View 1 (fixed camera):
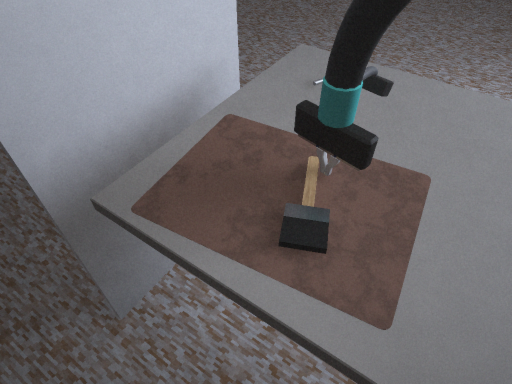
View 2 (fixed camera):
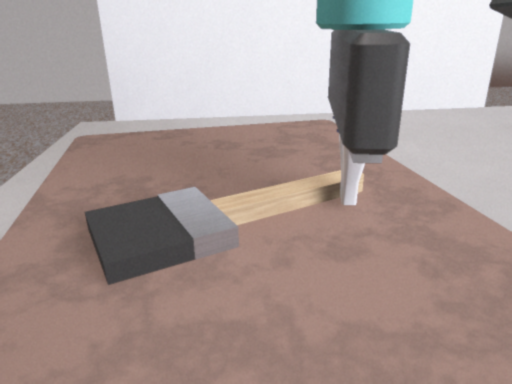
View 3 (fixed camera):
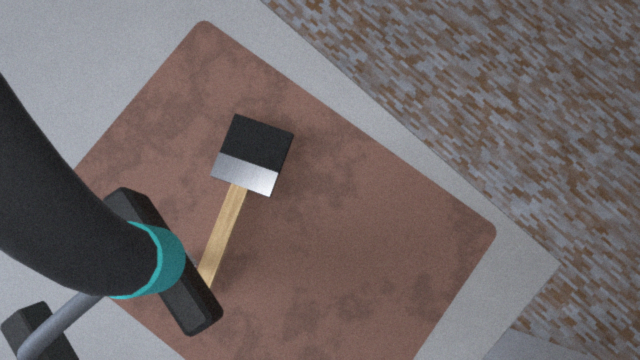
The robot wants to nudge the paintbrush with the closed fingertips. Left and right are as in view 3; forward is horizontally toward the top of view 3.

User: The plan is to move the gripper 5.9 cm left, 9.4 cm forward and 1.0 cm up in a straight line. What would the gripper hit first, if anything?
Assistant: Nothing
